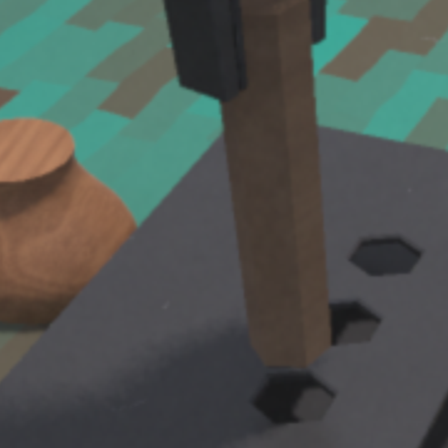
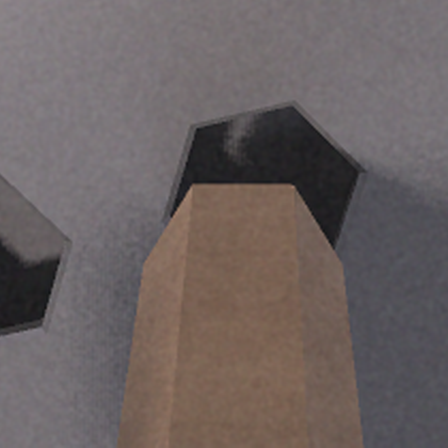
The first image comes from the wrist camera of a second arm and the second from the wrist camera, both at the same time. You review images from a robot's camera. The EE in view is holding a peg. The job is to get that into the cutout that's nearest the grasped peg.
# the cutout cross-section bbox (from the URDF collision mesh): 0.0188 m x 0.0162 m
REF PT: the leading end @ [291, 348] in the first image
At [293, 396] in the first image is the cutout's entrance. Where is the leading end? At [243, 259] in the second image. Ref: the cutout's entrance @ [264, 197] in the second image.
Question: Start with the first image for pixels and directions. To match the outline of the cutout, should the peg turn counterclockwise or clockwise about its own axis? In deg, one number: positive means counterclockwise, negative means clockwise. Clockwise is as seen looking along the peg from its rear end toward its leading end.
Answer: 14
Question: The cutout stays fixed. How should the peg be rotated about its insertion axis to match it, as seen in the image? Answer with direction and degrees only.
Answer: counterclockwise 14 degrees
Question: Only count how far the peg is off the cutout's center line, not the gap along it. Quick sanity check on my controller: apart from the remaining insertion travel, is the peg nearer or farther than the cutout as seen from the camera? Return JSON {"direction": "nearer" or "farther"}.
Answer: {"direction": "farther"}
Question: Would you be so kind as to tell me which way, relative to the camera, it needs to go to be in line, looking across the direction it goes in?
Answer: Toward the camera
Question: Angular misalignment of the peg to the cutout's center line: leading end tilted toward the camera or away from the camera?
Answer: toward
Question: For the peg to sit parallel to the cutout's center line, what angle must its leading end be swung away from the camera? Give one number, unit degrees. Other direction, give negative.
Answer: 2
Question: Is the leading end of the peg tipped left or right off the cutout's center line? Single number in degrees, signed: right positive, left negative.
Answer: 1
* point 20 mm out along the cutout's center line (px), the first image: [288, 319]
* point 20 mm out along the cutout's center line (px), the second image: [269, 289]
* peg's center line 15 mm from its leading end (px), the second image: [241, 344]
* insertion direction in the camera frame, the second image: [0.00, -0.23, 0.97]
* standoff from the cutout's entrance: 10.7 mm
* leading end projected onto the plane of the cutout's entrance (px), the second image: [242, 211]
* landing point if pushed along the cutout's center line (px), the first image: [294, 388]
